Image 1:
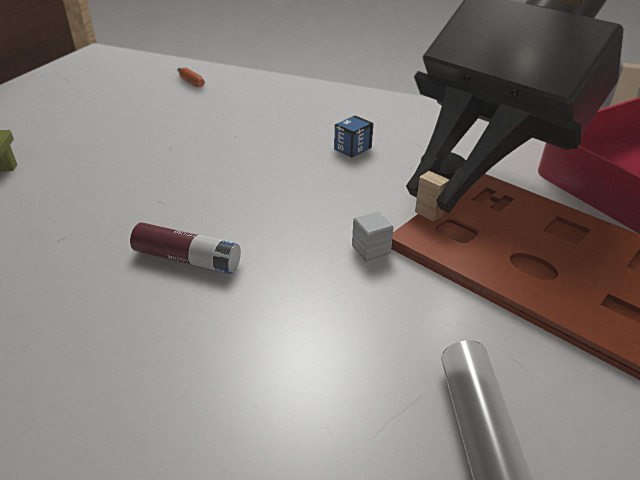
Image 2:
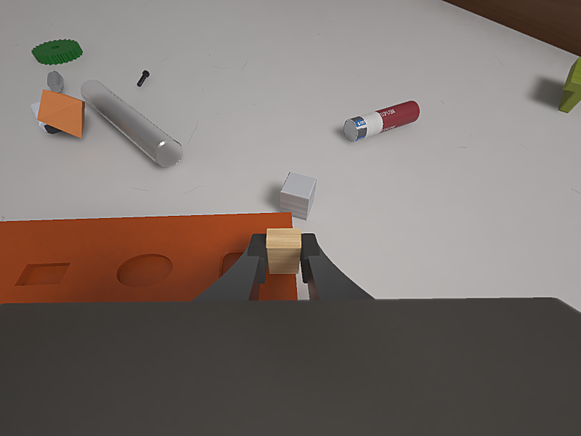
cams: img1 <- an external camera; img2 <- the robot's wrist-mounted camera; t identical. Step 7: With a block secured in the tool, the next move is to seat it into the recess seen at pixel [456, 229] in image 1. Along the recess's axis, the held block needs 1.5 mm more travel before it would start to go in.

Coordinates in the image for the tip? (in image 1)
[428, 213]
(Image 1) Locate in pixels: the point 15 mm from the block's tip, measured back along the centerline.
[431, 194]
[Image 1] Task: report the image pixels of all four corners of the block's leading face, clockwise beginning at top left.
[414, 212], [423, 205], [443, 215], [434, 221]
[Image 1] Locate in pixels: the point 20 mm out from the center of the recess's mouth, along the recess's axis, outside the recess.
[461, 203]
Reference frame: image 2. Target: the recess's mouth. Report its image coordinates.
[243, 265]
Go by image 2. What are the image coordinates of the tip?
[283, 264]
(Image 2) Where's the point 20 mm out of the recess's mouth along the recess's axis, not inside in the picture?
[238, 247]
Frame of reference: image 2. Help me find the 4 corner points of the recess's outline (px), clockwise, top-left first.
[223, 251], [265, 250], [265, 281], [219, 282]
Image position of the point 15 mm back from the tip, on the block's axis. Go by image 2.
[283, 251]
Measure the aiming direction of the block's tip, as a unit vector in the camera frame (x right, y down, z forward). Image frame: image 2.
[-0.01, 0.59, 0.81]
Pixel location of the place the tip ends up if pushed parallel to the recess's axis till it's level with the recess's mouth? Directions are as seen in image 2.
[283, 266]
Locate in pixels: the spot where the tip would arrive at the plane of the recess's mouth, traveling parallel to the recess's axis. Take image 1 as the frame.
[428, 215]
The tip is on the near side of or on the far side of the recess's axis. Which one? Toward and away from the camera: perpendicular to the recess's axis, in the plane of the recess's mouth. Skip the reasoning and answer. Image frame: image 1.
far side
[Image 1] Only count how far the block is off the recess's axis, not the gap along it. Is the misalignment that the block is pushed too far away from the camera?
Yes
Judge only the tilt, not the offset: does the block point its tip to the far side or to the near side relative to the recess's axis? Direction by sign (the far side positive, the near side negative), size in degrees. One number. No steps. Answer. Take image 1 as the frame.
0
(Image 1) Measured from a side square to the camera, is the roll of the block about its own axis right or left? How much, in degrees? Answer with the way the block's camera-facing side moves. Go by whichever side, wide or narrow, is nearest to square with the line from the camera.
30° left
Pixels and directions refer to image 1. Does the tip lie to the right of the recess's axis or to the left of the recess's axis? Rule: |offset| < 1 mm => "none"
left
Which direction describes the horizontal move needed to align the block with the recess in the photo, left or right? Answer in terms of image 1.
Right
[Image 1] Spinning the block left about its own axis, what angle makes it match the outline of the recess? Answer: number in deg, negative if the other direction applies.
-2
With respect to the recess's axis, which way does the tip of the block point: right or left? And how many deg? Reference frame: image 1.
0°
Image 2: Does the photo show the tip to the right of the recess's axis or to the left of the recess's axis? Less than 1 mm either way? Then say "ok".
right
